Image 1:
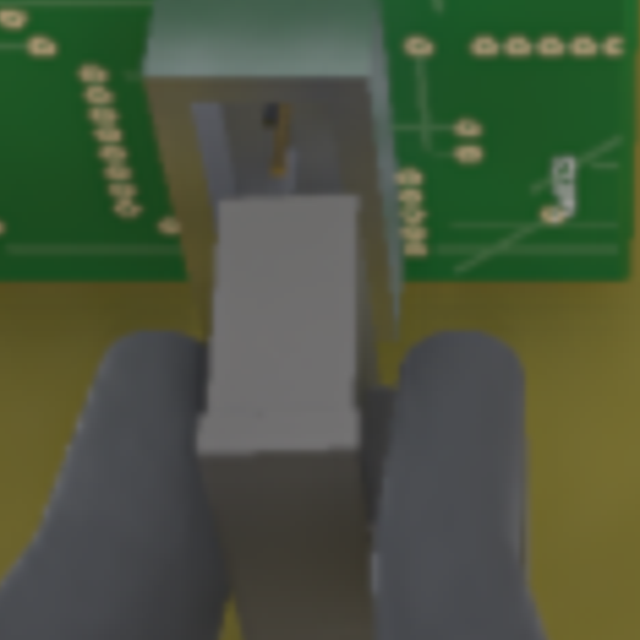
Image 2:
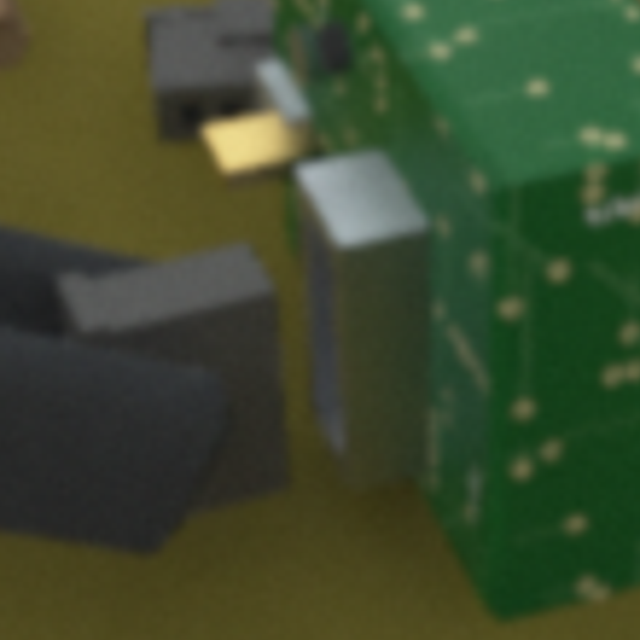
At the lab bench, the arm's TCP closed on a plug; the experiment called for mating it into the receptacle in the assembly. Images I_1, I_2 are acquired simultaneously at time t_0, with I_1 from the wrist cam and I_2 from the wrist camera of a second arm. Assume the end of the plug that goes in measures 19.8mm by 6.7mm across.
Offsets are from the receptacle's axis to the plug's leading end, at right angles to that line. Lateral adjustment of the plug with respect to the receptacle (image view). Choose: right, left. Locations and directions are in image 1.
Left

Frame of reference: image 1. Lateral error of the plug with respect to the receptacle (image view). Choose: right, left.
Right

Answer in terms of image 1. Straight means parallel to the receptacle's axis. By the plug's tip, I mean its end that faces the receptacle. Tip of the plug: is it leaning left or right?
Left.

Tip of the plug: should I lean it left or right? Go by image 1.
Right.

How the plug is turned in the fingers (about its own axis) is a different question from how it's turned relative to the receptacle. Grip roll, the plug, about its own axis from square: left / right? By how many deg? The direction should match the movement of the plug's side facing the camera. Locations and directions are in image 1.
0°
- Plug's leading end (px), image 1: [306, 304]
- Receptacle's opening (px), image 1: [280, 218]
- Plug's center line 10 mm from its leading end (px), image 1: [301, 470]
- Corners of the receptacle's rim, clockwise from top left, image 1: [190, 102], [330, 102], [359, 321], [235, 321]
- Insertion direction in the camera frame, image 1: [0.00, -0.79, 0.61]
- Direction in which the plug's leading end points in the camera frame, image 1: [-0.04, -0.79, 0.61]
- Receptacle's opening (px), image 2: [323, 334]
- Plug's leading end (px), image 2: [270, 368]
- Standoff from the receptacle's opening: 4.9 mm
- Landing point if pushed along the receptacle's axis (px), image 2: [330, 355]
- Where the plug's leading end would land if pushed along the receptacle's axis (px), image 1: [313, 228]
